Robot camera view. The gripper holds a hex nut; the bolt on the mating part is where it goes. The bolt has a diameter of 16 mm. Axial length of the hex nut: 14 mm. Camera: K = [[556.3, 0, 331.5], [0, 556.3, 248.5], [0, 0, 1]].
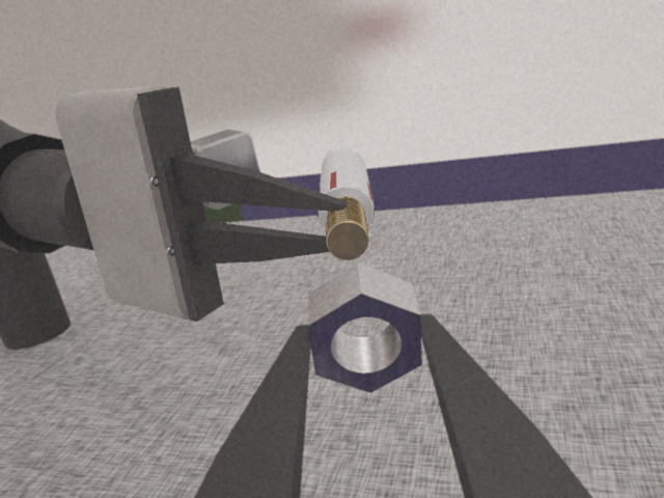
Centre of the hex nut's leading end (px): (362, 311)
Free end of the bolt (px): (347, 241)
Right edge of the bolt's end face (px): (367, 239)
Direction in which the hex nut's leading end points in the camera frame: [-0.02, -0.48, 0.87]
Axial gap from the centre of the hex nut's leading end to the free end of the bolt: 62 mm
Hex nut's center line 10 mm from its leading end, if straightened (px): (364, 331)
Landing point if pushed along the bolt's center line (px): (354, 230)

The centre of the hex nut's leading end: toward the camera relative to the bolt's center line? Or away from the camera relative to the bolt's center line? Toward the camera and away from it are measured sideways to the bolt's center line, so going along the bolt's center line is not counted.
Toward

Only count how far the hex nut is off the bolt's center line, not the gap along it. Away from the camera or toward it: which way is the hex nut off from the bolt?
toward

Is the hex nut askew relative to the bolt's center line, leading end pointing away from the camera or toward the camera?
Toward

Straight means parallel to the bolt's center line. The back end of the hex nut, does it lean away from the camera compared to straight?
Yes

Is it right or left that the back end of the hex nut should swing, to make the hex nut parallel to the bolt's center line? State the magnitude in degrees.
Left, 1°

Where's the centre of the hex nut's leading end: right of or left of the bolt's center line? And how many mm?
Right, 3 mm

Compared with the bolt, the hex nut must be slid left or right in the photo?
Left
